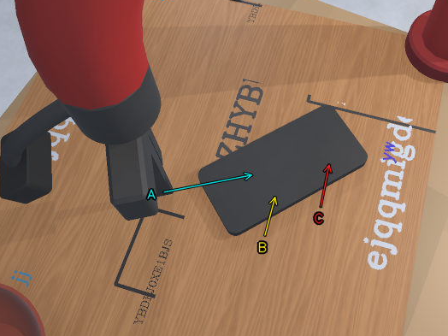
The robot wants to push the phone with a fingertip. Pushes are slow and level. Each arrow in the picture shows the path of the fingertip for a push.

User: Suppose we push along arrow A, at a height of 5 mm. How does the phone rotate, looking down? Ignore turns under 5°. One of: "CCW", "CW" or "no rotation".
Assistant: no rotation
